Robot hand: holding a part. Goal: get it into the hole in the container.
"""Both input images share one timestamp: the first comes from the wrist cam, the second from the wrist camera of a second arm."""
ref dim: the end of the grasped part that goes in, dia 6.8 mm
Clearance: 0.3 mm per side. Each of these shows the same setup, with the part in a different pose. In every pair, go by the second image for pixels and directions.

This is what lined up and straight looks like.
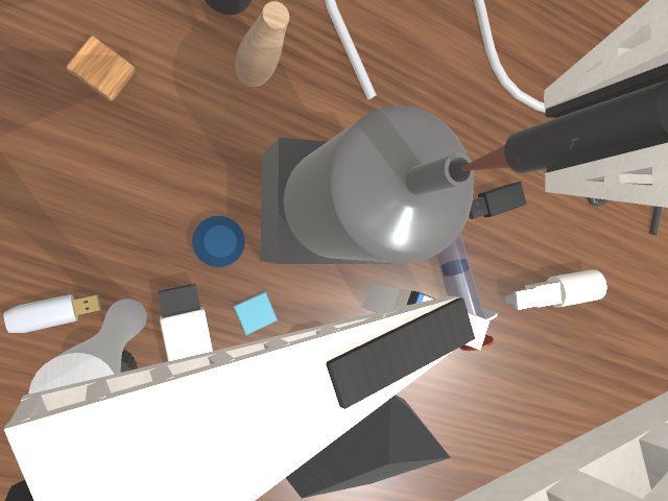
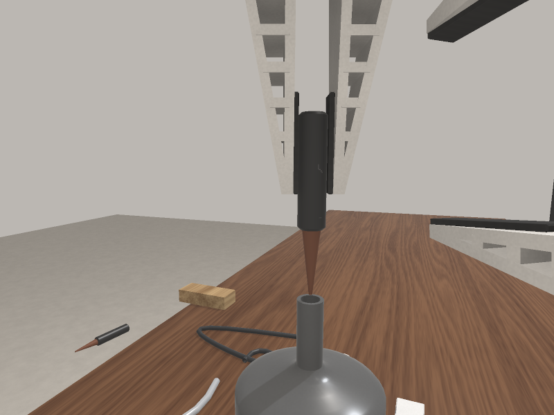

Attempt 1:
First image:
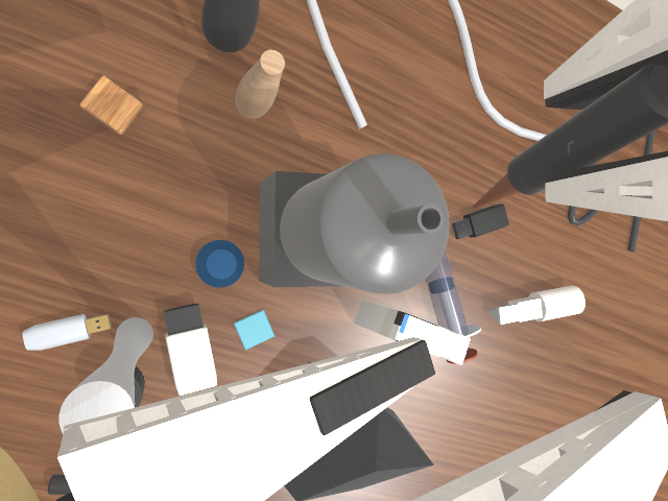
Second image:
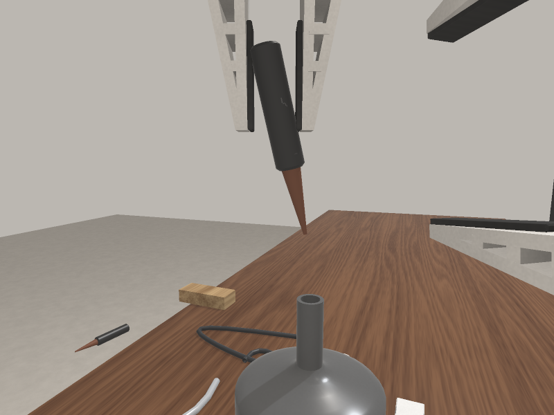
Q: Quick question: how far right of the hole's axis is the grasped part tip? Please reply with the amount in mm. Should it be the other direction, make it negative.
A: -2.2

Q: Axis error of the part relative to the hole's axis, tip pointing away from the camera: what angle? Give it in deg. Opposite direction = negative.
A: 6

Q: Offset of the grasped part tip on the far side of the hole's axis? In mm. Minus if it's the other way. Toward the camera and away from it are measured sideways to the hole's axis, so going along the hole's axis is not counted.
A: 0.6

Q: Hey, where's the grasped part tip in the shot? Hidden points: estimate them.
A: (305, 234)

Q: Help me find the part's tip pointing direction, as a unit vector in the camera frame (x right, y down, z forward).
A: [0.22, 0.95, 0.22]

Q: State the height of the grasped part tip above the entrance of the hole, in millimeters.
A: 24.4 mm

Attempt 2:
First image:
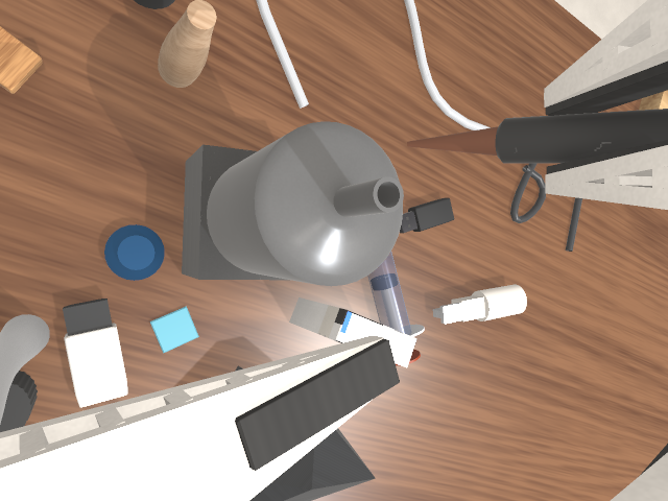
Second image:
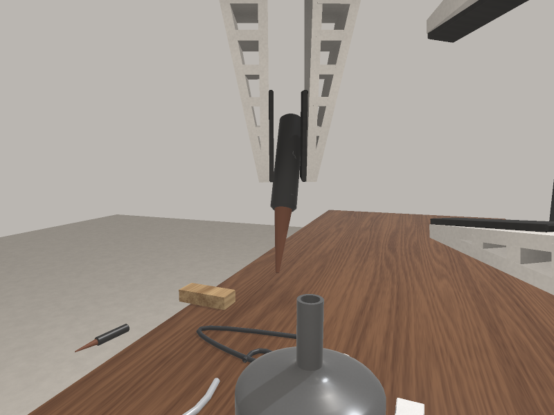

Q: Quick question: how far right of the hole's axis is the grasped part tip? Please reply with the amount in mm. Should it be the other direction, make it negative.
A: -12.2

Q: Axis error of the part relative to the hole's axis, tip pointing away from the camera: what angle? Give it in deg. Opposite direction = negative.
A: -27

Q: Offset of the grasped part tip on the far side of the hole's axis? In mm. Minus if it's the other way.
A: -1.1

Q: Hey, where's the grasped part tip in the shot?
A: (277, 272)

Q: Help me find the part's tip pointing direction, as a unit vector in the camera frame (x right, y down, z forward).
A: [-0.09, 0.94, -0.33]

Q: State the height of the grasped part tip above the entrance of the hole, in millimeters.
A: 10.2 mm

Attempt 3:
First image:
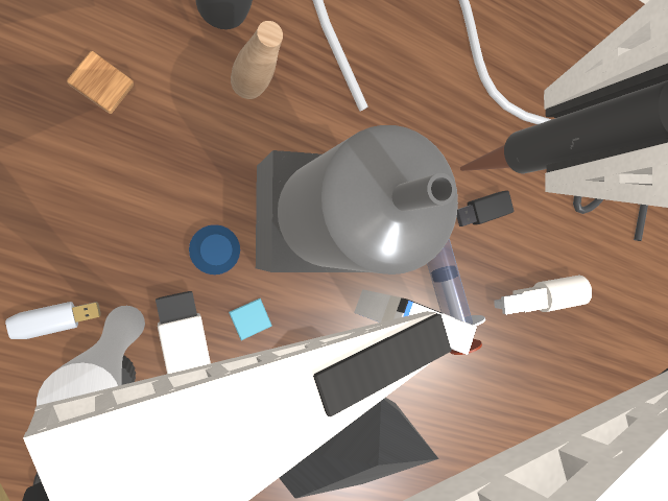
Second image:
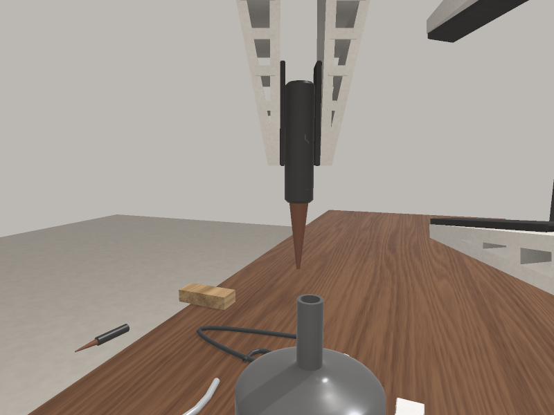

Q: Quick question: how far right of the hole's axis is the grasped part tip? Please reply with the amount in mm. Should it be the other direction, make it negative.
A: -4.6

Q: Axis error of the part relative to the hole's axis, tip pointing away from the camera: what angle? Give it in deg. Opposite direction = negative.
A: 0

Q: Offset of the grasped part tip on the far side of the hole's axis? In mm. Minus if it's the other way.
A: -0.5

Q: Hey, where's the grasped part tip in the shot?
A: (298, 268)

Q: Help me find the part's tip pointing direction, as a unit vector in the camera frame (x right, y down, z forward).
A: [0.00, 0.99, 0.14]

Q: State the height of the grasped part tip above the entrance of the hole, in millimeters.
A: 11.7 mm

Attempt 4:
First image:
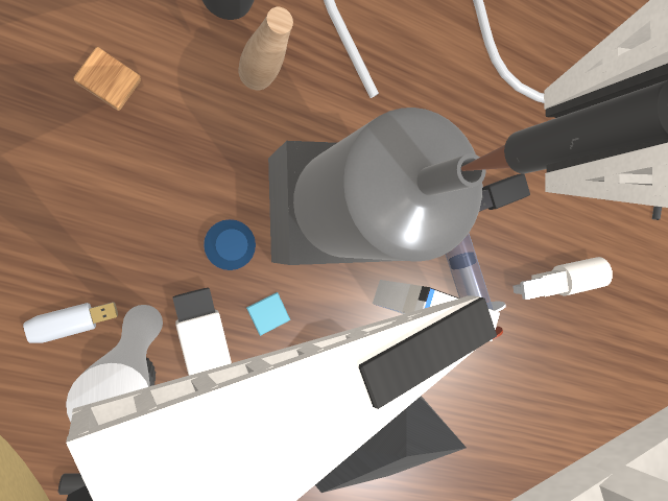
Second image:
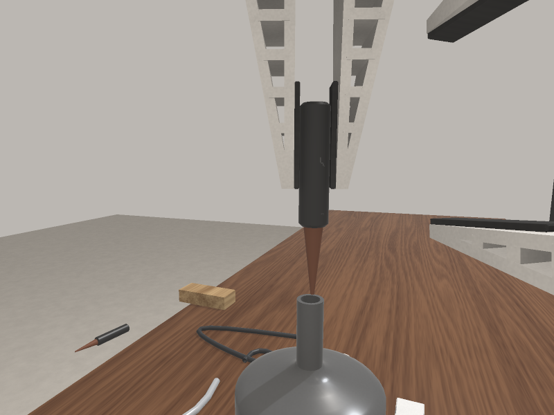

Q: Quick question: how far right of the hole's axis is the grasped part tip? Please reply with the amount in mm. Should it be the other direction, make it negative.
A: 0.7

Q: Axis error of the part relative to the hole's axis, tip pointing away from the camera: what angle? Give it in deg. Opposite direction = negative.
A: 0

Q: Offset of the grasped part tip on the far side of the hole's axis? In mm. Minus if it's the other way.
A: -5.5

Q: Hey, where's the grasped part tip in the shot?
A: (312, 294)

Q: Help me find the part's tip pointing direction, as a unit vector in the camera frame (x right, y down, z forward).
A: [0.00, 0.99, 0.14]

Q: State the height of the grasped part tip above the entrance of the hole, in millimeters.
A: 4.2 mm
